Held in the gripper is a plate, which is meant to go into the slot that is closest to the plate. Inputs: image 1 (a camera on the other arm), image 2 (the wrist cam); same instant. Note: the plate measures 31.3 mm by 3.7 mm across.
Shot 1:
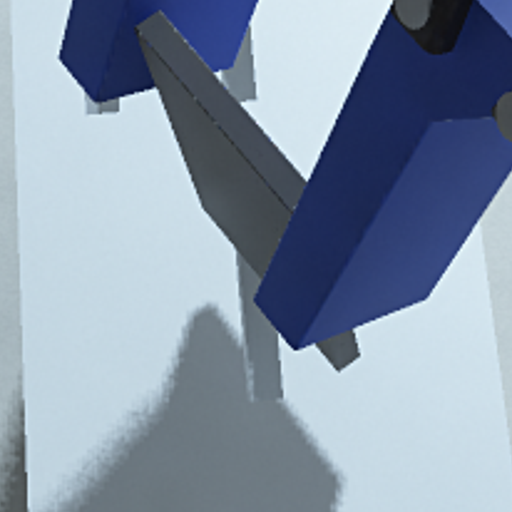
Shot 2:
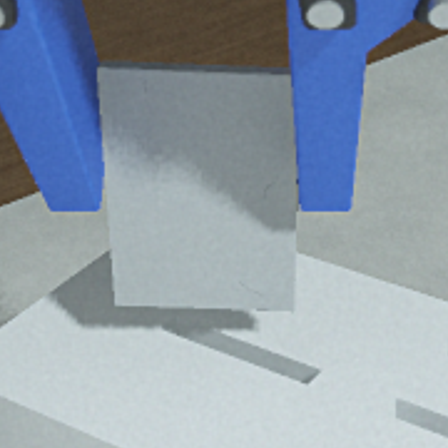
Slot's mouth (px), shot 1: [256, 294]
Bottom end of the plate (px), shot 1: [280, 281]
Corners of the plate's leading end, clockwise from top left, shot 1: [202, 208], [224, 193], [360, 356], [338, 373]
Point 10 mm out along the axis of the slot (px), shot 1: [252, 259]
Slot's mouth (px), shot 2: [239, 349]
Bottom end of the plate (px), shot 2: [205, 304]
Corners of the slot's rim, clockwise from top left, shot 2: [160, 329], [176, 316], [322, 370], [307, 384]
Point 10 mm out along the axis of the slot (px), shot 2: [236, 304]
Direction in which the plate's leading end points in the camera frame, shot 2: [-0.04, 0.83, 0.56]
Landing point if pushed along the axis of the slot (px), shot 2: [210, 352]
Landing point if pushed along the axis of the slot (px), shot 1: [283, 317]
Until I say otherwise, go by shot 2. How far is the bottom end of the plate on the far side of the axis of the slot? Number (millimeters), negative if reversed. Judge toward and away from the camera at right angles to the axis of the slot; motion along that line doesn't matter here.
0
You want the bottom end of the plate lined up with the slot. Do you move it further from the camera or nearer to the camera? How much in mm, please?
0 mm
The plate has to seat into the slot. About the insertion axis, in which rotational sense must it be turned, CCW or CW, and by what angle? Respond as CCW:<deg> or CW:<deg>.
CW:30.9
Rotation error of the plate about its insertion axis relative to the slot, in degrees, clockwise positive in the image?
-30.9
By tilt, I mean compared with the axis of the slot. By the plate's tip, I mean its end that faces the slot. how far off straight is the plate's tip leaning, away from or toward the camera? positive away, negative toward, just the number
-4.8°
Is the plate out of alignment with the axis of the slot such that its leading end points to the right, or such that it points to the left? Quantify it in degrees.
3.1° left
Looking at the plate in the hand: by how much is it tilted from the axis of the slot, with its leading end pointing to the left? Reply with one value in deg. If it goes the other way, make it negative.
+3.1
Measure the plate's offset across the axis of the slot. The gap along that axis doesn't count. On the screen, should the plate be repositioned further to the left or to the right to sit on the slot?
It should be repositioned further to the right.
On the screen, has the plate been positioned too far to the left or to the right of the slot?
It has been positioned too far to the left.
